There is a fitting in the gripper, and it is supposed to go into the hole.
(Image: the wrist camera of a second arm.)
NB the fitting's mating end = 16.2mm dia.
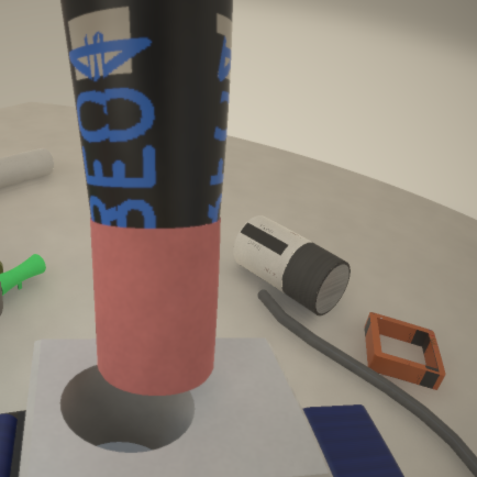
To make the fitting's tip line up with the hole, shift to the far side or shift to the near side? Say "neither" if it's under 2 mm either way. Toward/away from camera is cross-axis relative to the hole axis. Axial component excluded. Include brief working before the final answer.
Tip at (155, 367), hole at (127, 402)
Gap along the axis ≈ 2.9 mm
Pushed straight in, it lands at (153, 383)
Its miss has a component of 21.3 px to the far side
Scale that way ≈ 4.71 px/mm
Offset = 21.3 / 4.71 = 4.5 mm
Answer: Near side
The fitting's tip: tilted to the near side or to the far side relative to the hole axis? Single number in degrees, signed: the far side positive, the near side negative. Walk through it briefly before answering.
If it were straight, the fitting would be seen about 52° from end-on
It's seen about 62° from end-on
Its tail end leans 62 - 52 = 10° to the far side, so its tip points to the near side
Answer: -10
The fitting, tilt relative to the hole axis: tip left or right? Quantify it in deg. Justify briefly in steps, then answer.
Tip at (155, 367)
30 mm back along its center line: (153, 144)
If it were straight, that would be at (174, 151)
The difference has a component of 20.5 px left
At about 8.73 px/mm, that's 20.5 / 8.73 = 2.3 mm
Its tail end leans asin(2.3 / 30) = 4° that way, so its tip points right
Answer: Right, 4 degrees
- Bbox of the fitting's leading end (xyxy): [101, 343, 210, 395]
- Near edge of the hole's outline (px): (121, 452)
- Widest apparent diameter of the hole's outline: 134 px
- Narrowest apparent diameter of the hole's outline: 92 px
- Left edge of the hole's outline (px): (61, 395)
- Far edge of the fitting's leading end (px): (157, 343)
